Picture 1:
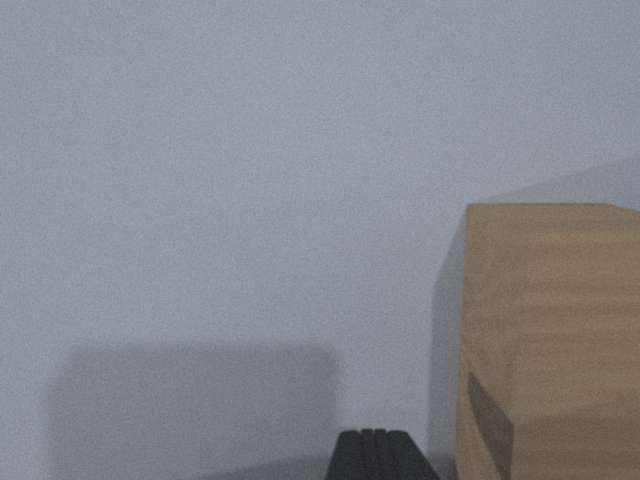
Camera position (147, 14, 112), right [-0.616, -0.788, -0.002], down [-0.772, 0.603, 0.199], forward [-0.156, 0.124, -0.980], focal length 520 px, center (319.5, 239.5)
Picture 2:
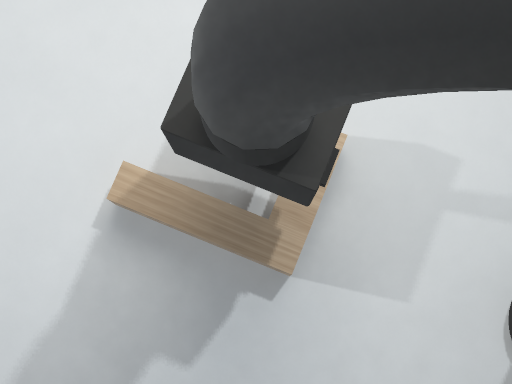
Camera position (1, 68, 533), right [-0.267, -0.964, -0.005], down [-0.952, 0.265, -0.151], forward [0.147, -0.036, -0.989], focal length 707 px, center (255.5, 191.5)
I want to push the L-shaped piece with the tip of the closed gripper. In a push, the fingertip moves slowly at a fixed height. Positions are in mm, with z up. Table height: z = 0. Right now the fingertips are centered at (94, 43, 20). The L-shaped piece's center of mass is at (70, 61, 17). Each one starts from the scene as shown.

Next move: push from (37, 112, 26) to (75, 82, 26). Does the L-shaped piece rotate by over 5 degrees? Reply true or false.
true

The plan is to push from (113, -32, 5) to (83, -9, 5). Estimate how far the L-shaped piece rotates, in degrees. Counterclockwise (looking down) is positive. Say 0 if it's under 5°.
-6

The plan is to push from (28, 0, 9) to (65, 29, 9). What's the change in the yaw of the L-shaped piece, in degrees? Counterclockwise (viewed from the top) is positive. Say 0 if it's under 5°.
9

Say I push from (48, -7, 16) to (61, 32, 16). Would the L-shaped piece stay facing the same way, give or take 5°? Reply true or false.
true

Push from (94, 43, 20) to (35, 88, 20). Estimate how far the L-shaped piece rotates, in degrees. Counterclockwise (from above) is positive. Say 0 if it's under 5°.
0

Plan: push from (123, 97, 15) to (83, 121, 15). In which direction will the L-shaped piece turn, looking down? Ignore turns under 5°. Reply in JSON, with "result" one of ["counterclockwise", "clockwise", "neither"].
{"result": "counterclockwise"}

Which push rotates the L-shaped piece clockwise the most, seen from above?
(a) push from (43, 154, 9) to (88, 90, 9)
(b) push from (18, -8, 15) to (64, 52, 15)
(a)

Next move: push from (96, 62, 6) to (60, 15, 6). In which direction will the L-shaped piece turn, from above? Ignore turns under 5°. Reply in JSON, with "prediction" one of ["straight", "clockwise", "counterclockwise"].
{"prediction": "clockwise"}

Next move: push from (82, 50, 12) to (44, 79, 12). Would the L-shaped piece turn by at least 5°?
No.

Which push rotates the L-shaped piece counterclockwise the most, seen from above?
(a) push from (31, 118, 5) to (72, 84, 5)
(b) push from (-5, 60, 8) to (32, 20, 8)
(b)
